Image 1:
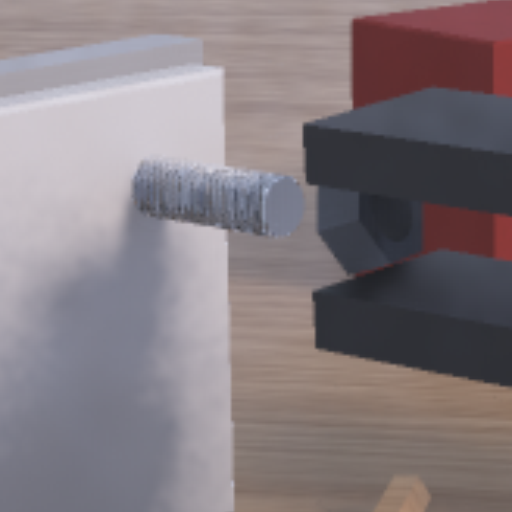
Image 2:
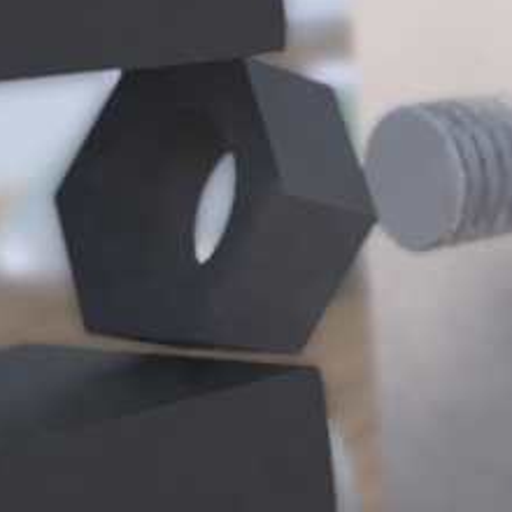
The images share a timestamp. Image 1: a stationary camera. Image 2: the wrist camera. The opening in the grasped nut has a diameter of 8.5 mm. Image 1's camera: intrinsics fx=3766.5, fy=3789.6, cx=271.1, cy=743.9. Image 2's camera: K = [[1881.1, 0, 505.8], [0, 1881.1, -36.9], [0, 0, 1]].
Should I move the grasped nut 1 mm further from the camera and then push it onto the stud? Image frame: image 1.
Not yet. That move goes the wrong way. Tilt the grasped nut's tail end 20 deg toward the bottom of the picture and 5 deg nearer to the camera, pivoting on its leading end. Shift the grasped nut 1 mm nearer to the camera. Then guide it straight on.

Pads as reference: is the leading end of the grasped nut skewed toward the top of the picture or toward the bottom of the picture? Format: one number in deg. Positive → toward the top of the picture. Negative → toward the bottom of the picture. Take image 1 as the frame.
-18
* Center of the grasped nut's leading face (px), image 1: [347, 220]
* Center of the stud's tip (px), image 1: [284, 207]
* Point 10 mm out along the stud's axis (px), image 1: [342, 216]
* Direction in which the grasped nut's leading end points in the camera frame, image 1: [-0.77, 0.14, 0.62]
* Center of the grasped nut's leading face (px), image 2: [262, 219]
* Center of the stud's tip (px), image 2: [407, 179]
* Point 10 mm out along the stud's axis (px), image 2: [254, 207]
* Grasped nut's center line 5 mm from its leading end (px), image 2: [190, 201]
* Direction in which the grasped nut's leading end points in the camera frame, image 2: [0.56, 0.27, 0.78]
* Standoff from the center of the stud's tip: 10 mm
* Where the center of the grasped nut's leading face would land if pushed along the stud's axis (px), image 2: [418, 190]
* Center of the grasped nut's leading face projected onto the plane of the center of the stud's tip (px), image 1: [289, 210]

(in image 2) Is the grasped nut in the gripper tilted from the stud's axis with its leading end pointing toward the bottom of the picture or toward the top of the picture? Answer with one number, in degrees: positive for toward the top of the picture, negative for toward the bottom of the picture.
-17

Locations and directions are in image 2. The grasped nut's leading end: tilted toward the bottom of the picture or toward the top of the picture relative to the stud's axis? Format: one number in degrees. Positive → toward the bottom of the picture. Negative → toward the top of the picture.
+17
